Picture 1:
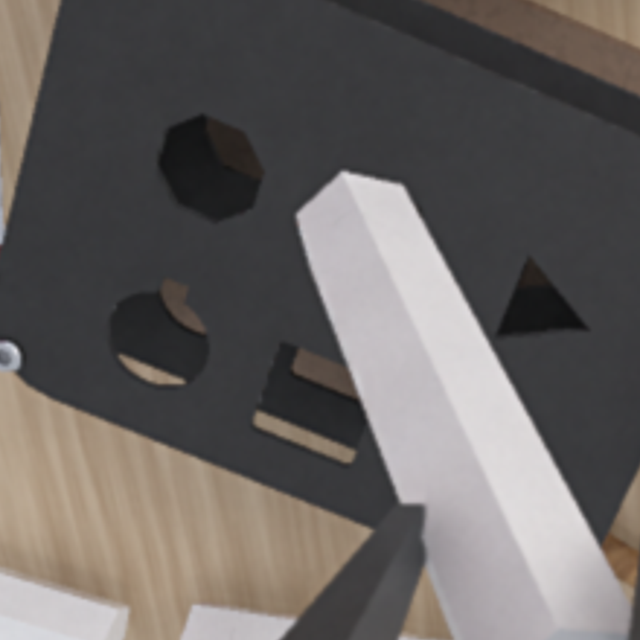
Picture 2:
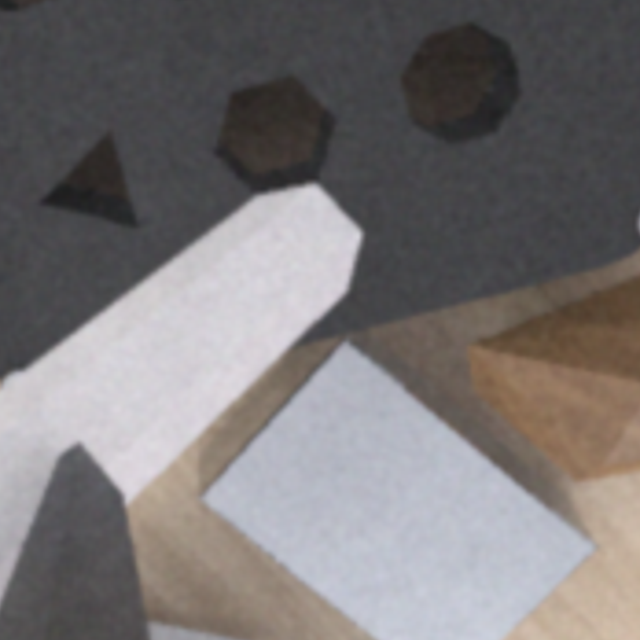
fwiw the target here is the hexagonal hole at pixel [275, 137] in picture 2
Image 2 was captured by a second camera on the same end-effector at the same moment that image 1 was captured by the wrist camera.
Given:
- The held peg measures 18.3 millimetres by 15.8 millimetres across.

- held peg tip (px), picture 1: (356, 227)
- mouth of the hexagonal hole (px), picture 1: (374, 239)
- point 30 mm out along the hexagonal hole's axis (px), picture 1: (324, 306)
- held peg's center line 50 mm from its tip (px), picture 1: (439, 407)
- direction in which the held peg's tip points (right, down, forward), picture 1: [-0.34, -0.51, 0.79]
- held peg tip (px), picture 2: (302, 243)
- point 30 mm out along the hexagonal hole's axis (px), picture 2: (282, 165)
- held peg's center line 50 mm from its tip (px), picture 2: (137, 384)
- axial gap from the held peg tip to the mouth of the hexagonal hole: 26.1 mm
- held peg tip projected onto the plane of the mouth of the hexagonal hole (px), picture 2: (294, 211)
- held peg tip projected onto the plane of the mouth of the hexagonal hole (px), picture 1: (398, 175)
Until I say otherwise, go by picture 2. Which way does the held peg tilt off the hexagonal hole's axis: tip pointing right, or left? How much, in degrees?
right, 25 degrees
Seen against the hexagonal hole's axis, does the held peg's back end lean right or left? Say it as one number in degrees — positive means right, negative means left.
-25
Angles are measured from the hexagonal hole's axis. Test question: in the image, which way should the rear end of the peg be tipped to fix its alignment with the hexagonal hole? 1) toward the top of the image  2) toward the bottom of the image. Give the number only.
1
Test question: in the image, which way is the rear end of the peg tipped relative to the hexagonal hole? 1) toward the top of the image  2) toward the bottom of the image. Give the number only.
2
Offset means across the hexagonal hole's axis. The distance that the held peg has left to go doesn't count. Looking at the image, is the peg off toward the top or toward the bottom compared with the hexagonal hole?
It's off toward the bottom of the image.
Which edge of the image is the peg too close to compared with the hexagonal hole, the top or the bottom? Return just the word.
bottom
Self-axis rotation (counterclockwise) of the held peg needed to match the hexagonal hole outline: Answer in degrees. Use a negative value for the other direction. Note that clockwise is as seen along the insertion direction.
-1
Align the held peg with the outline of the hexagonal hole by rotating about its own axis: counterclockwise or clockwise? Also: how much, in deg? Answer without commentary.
clockwise, 1 degree
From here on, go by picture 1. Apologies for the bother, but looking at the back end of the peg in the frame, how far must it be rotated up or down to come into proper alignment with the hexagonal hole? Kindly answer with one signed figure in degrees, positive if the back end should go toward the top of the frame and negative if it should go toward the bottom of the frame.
+8°
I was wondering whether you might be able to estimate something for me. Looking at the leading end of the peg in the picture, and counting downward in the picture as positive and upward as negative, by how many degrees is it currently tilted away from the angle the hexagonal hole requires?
-8°
